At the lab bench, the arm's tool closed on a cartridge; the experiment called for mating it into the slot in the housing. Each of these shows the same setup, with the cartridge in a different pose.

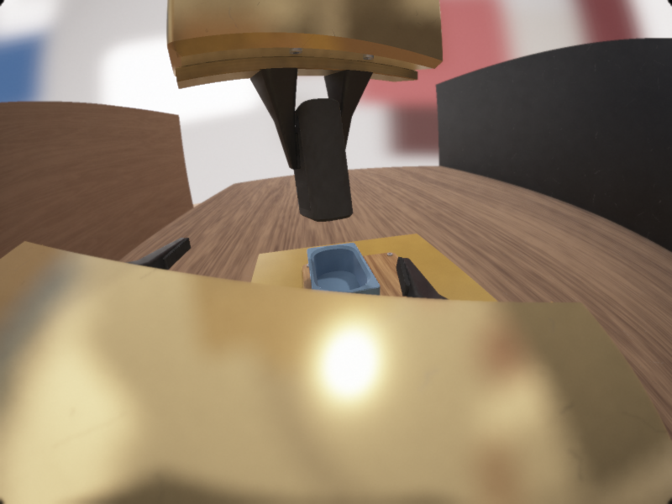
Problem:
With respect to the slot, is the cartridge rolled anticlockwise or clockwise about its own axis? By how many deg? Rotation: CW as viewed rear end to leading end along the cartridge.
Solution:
Anticlockwise, 11°
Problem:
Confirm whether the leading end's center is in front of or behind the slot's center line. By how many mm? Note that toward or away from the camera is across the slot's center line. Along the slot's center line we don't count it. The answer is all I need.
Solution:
Behind, 2.2 mm
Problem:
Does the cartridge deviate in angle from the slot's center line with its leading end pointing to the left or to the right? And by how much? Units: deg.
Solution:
Right, 2°
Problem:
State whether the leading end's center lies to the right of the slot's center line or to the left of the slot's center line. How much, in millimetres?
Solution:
Left, 4.9 mm
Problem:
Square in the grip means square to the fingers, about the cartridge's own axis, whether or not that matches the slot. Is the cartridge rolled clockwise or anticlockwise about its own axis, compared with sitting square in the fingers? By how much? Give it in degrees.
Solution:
Clockwise, 10°
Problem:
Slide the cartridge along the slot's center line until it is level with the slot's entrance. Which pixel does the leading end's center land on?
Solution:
(328, 263)
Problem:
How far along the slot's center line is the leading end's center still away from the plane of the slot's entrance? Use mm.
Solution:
27.6 mm

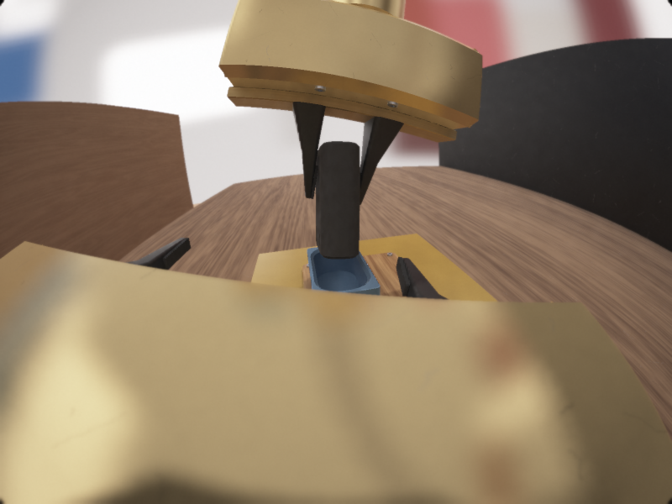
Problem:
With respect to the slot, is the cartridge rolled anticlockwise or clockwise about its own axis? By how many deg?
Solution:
0°
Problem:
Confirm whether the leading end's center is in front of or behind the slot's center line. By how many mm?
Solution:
Behind, 3.6 mm
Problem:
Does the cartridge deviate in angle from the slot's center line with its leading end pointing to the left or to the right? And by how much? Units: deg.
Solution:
Left, 5°
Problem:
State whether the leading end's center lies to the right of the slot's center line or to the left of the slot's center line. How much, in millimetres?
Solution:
Left, 0.6 mm
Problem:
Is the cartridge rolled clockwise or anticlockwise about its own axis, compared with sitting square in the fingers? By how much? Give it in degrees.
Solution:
Clockwise, 1°
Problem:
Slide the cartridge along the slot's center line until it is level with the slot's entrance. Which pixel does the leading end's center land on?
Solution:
(336, 261)
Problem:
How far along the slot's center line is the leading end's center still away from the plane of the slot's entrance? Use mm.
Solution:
7.2 mm

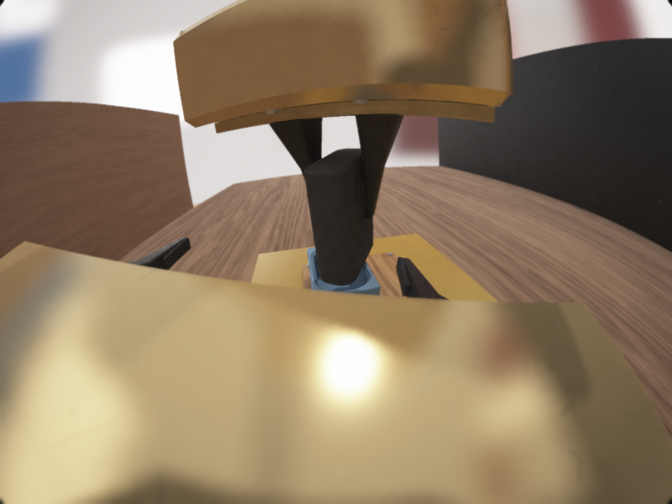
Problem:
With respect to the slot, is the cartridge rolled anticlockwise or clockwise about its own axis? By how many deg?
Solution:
Clockwise, 31°
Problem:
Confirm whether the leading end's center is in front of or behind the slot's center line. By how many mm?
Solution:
In front, 2.4 mm
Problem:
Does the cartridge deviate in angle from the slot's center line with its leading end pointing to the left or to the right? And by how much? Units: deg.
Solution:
Right, 1°
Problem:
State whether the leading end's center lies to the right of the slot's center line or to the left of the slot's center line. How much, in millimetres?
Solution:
Right, 6.2 mm
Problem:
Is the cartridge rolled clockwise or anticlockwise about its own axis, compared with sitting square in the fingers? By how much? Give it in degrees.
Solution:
0°
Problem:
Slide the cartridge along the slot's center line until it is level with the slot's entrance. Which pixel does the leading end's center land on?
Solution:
(349, 265)
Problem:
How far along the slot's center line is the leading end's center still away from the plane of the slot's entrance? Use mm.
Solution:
3.5 mm

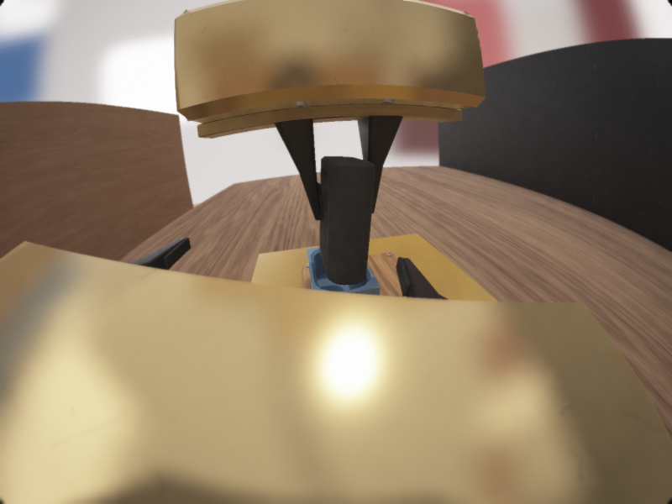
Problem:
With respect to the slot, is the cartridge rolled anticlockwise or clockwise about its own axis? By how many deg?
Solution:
Anticlockwise, 1°
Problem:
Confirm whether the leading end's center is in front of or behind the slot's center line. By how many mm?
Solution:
In front, 3.3 mm
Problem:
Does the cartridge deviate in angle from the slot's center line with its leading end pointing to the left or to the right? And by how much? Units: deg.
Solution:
Left, 6°
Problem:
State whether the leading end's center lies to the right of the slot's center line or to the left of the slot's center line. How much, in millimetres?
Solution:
Right, 1.6 mm
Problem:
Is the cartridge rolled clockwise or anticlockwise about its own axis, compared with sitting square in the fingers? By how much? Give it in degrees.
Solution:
0°
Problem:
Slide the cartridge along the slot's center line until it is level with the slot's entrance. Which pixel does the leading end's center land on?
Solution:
(340, 266)
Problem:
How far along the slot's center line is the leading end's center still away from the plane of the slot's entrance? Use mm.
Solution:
1.8 mm

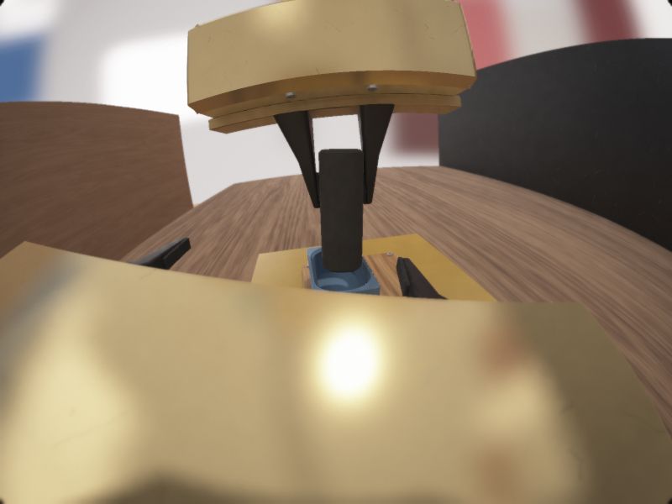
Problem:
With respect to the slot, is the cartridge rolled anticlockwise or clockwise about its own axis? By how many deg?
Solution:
Clockwise, 10°
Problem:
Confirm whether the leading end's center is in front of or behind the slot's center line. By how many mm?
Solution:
In front, 0.6 mm
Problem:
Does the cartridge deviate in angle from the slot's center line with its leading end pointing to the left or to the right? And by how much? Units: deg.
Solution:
Left, 3°
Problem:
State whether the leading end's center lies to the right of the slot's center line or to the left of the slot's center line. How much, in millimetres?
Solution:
Right, 2.8 mm
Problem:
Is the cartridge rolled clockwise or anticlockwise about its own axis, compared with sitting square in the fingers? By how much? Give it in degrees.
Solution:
0°
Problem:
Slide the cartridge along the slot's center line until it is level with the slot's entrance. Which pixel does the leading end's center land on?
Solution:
(342, 264)
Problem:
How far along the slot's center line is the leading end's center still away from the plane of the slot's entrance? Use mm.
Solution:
6.4 mm

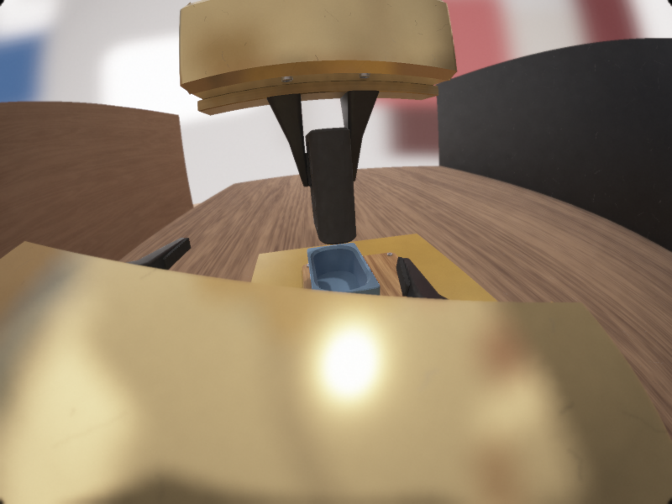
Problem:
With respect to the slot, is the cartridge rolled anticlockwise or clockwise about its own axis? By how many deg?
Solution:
Anticlockwise, 1°
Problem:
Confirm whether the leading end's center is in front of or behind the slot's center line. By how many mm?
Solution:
Behind, 10.6 mm
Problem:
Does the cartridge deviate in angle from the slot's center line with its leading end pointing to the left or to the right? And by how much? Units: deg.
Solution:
0°
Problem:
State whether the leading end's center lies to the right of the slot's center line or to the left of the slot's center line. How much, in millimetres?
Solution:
Left, 0.8 mm
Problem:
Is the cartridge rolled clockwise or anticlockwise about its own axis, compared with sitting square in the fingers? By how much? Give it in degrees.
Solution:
0°
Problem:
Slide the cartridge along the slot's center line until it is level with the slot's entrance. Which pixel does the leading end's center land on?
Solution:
(335, 256)
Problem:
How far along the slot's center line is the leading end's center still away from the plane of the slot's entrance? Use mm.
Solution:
16.3 mm

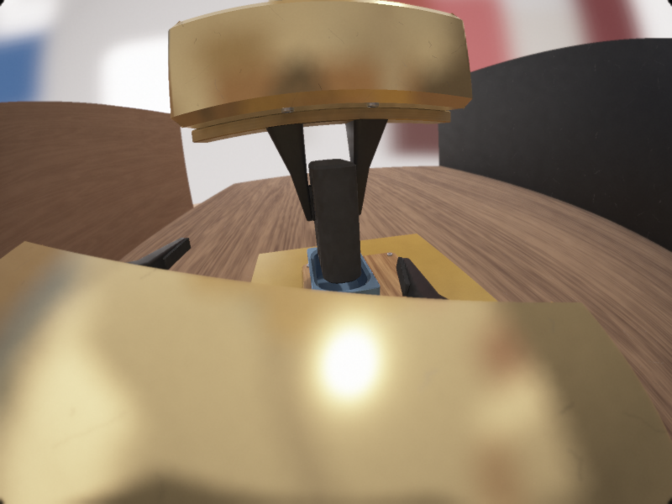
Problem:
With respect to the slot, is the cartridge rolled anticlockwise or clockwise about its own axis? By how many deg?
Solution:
0°
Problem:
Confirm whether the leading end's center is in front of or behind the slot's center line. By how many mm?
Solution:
0.0 mm
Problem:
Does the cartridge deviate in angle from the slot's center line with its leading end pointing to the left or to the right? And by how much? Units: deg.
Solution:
0°
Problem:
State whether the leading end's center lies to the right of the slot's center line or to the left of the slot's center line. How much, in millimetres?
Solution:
0.0 mm
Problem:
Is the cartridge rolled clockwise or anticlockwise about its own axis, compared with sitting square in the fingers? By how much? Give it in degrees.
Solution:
0°
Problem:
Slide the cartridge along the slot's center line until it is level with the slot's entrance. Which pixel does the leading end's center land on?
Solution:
(337, 264)
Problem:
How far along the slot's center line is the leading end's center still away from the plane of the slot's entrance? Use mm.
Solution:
0.5 mm

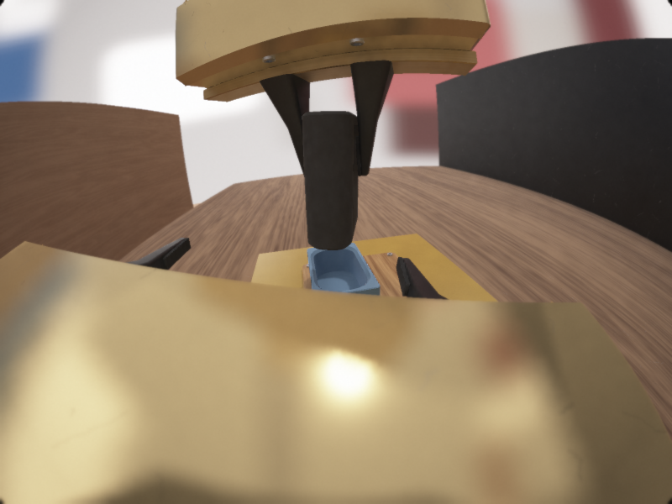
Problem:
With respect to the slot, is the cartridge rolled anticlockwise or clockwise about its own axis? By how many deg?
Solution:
Clockwise, 18°
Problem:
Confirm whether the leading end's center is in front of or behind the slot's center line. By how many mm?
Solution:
In front, 8.2 mm
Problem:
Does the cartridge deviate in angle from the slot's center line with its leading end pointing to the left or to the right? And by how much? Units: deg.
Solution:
Left, 4°
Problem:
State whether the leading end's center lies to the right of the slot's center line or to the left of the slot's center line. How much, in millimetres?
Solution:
Right, 0.3 mm
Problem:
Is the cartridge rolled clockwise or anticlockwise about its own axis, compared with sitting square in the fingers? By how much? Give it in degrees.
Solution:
Anticlockwise, 5°
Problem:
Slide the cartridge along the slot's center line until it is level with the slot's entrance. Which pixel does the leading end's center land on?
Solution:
(338, 271)
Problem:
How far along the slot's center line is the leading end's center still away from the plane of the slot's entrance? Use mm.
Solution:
22.6 mm
